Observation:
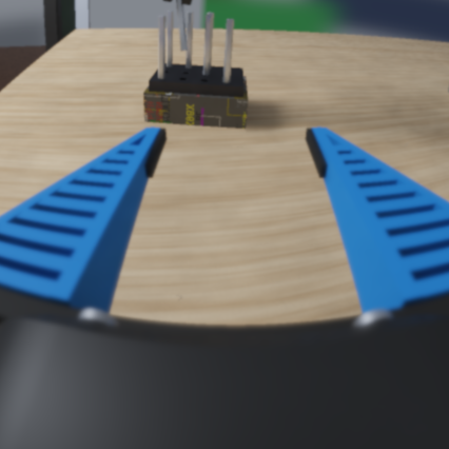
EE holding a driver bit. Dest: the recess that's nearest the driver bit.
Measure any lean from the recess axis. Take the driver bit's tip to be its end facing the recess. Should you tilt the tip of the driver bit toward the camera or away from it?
away

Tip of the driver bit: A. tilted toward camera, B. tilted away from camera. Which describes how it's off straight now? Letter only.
A

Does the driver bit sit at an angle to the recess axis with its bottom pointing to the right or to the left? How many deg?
7° right

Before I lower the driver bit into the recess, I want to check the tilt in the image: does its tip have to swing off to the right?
No

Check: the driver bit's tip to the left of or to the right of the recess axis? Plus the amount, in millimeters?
0.5 mm right

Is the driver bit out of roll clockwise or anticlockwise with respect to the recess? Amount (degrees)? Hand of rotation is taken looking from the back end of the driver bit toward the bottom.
Hard to tell from this view: somewhere between 51° clockwise and 17° anticlockwise. A closer look or another angle would help.

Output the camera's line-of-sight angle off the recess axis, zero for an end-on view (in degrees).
71

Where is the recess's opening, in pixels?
[183, 78]

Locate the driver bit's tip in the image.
[184, 50]

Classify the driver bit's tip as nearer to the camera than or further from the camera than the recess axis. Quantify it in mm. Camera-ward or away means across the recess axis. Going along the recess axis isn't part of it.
Unclear from this view: somewhere between 7.0 mm nearer and 7.0 mm further. I'd look again from closer, or from another side.

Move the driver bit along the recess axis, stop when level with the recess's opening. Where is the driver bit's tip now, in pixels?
[183, 77]

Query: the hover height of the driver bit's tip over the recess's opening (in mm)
26.1

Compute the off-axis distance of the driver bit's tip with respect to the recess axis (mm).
3.1
